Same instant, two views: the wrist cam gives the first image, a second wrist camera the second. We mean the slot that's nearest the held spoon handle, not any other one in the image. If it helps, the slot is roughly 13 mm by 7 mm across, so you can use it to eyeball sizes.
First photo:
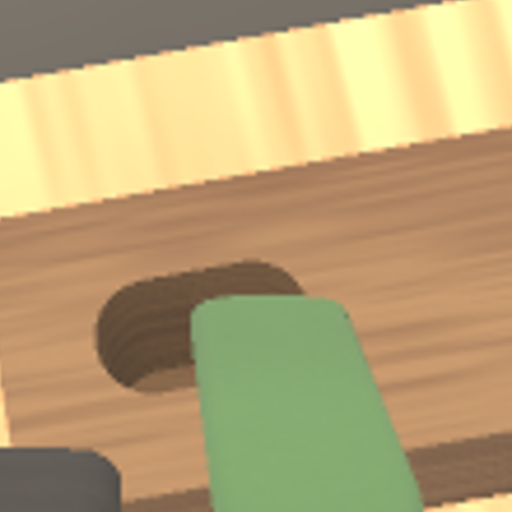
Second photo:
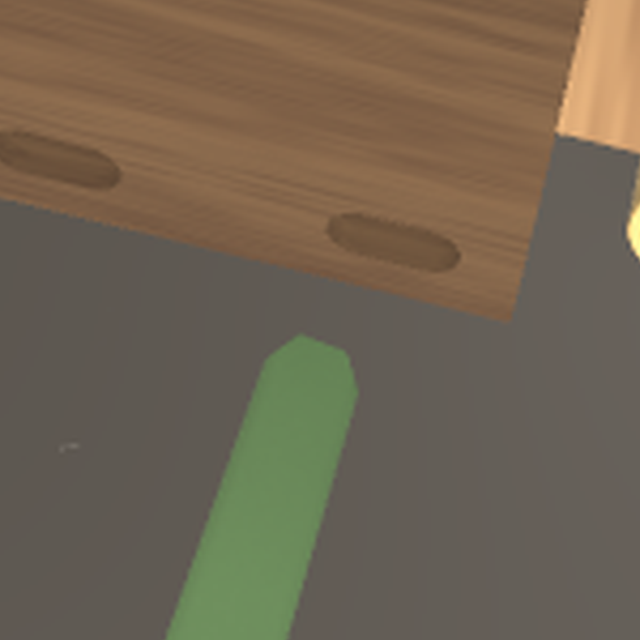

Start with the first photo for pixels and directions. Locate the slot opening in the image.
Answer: x=202, y=327
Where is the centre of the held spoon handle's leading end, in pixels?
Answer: x=266, y=309
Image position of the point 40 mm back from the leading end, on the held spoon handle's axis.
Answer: x=311, y=481
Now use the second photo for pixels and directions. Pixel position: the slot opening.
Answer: x=393, y=243
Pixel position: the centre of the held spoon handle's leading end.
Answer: x=320, y=349
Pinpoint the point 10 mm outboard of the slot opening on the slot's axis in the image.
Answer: x=366, y=335
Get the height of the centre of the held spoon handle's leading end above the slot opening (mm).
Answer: 13.6 mm
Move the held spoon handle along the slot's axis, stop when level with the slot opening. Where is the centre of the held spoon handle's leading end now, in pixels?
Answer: x=359, y=222
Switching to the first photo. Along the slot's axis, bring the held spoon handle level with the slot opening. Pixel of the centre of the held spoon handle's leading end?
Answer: x=265, y=350
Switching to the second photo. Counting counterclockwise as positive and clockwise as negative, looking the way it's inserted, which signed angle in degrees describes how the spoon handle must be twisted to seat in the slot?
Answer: 10.2°
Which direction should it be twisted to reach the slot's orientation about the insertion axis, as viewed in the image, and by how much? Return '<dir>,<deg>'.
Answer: counterclockwise,10.2
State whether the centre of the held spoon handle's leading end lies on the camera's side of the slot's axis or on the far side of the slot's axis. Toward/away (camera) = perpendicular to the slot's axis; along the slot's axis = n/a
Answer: camera's side
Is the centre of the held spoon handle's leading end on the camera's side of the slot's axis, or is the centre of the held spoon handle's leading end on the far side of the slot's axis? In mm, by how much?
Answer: camera's side, 1.8 mm
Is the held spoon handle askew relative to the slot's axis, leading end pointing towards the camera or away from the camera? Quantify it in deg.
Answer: away, 20.9°
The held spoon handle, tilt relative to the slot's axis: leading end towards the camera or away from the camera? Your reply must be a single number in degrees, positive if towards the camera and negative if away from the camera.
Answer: -20.9
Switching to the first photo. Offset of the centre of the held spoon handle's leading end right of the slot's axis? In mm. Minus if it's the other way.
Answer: 3.8
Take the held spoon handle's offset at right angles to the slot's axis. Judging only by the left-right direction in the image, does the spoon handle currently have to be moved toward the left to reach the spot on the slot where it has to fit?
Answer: Yes
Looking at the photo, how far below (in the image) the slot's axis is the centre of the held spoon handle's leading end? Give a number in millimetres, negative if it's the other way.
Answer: 1.4
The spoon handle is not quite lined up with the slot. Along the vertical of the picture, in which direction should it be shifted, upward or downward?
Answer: Upward
